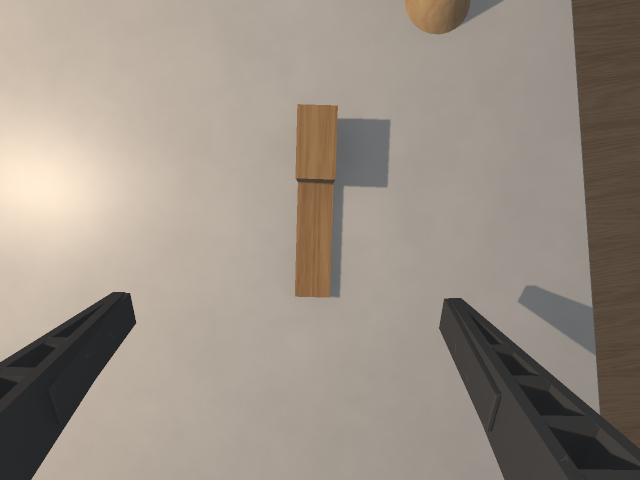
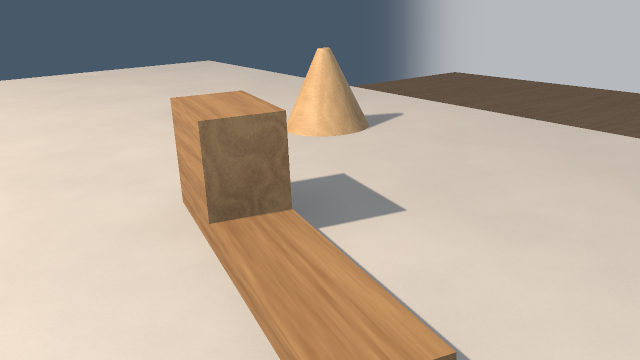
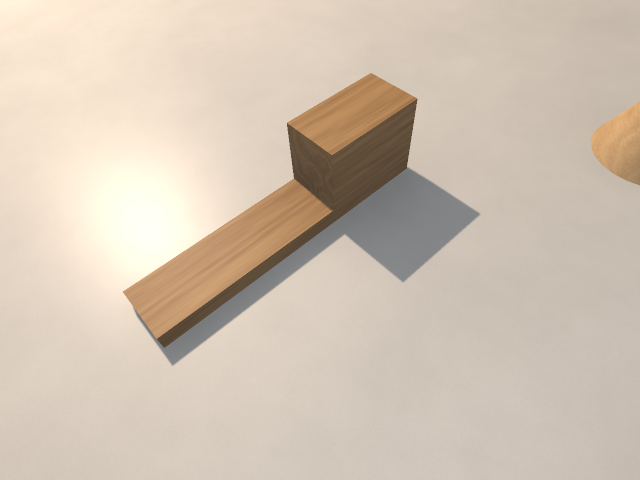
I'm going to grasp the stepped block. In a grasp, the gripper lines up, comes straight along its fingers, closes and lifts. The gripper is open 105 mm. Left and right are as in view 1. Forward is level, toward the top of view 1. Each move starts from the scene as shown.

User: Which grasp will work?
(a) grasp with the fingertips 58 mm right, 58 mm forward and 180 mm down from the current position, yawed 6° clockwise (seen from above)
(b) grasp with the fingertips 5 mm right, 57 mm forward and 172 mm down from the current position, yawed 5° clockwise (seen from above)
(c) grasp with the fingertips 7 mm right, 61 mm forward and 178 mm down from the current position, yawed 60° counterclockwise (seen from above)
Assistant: (b)

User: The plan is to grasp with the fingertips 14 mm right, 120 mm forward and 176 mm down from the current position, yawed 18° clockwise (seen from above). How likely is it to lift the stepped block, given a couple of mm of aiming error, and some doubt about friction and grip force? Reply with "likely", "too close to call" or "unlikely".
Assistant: too close to call

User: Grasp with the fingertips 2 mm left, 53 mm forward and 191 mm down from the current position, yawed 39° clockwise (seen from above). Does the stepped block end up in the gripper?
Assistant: No

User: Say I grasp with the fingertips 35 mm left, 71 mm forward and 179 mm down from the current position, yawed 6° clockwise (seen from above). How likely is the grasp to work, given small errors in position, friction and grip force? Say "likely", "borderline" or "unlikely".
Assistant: unlikely

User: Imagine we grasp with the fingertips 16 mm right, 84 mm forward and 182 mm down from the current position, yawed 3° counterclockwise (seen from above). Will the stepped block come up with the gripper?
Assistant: Yes.

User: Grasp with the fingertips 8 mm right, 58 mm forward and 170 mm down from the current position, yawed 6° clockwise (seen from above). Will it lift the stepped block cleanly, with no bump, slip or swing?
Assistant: Yes

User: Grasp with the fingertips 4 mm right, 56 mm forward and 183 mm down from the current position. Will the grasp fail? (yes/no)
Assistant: no

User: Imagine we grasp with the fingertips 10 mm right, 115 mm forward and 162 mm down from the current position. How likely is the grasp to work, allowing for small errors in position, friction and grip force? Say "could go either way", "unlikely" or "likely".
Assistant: likely

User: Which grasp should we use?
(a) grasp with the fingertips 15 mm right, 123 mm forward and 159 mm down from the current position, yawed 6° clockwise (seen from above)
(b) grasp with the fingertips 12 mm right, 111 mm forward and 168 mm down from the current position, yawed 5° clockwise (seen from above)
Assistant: (b)
